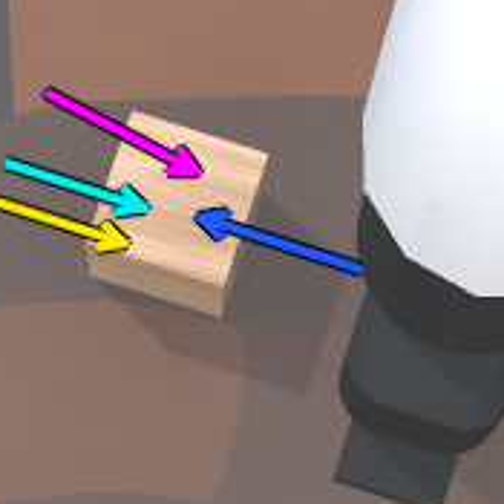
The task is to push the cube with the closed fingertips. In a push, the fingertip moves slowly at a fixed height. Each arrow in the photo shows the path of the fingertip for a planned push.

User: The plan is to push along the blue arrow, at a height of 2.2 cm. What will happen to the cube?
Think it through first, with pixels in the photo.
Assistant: The push goes from (359, 268) to (200, 217).
In the photo, it goes mostly left.
The center of mass is at (177, 216). Projected to the push's height, it's at (177, 209).
The push's line passes through the center of mass.
Pushing left, through the center of mass, slides it with almost no turn.
Answer: It slides along with almost no turn.
